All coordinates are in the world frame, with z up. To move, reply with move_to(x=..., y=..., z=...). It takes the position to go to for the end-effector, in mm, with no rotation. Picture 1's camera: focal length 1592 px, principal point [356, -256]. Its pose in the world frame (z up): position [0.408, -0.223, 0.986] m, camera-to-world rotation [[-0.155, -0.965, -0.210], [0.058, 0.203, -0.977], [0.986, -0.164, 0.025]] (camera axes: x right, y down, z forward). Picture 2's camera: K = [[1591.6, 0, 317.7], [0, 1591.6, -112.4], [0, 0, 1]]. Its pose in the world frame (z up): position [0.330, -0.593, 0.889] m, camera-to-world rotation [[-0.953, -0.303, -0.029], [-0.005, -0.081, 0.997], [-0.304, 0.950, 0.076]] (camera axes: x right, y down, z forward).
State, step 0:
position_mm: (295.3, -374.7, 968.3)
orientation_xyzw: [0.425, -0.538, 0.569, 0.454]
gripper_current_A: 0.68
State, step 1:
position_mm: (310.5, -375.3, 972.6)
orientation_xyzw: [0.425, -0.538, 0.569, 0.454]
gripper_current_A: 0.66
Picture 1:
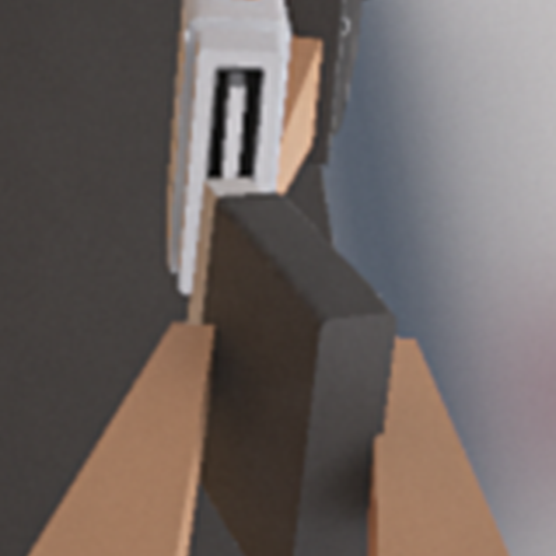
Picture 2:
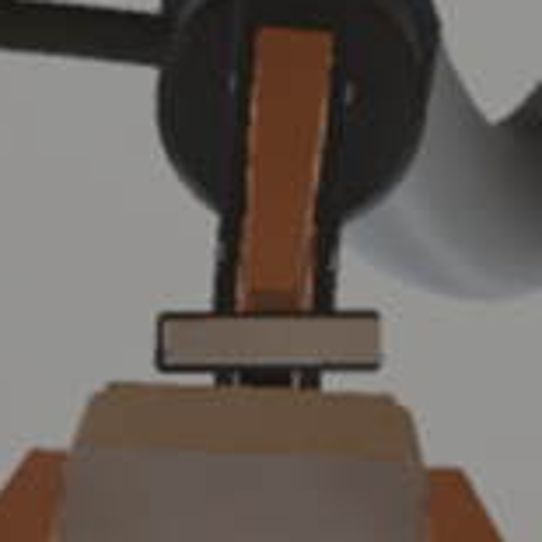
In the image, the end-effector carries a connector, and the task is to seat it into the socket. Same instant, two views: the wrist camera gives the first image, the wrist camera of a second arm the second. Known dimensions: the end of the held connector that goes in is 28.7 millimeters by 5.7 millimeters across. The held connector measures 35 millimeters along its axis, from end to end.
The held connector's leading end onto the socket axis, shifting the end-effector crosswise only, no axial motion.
move_to(x=312.3, y=-375.5, z=976.0)
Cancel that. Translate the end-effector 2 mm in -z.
move_to(x=310.5, y=-375.3, z=970.6)
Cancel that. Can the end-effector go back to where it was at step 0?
move_to(x=295.3, y=-374.7, z=968.3)
